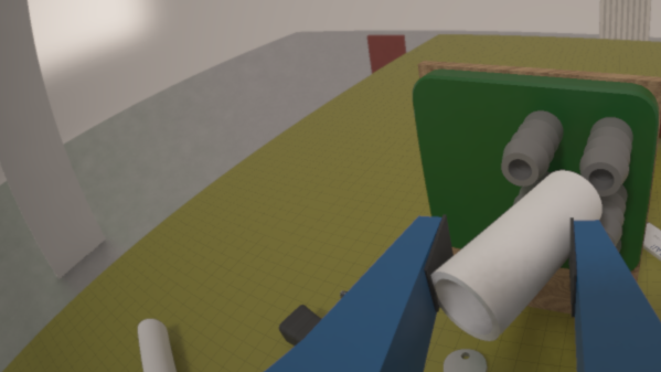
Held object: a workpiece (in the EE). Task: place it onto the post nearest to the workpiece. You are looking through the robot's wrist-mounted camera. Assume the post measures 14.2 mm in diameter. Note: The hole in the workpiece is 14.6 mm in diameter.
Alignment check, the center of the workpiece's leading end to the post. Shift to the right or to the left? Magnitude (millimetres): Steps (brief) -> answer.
Leading end at (571, 200), post at (601, 179)
Gap along the axis ≈ 7.0 mm
Pushed straight on, it lands at (576, 185)
Its miss has a component of 22.2 px to the left
Scale that way ≈ 3.61 px/mm
Offset = 22.2 / 3.61 = 6.1 mm
=> Right, 6.1 mm
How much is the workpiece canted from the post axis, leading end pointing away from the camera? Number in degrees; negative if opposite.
-4
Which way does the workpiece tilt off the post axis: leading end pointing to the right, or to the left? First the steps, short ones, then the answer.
Leading end at (571, 200)
30 mm back along its center line: (504, 268)
If it were straight, that would be at (544, 280)
The difference has a component of 42.8 px to the left
At about 4.7 px/mm, that's 42.8 / 4.7 = 9.1 mm
Its back end leans asin(9.1 / 30) = 18° that way, so its leading end points to the right
=> Right
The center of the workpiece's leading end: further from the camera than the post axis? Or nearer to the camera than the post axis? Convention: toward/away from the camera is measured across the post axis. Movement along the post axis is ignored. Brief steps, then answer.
Leading end at (571, 200), post at (601, 179)
Gap along the axis ≈ 7.0 mm
Pushed straight on, it lands at (576, 185)
Its miss has a component of 12.6 px further from the camera
Scale that way ≈ 2.98 px/mm
Offset = 12.6 / 2.98 = 4.2 mm
=> Further
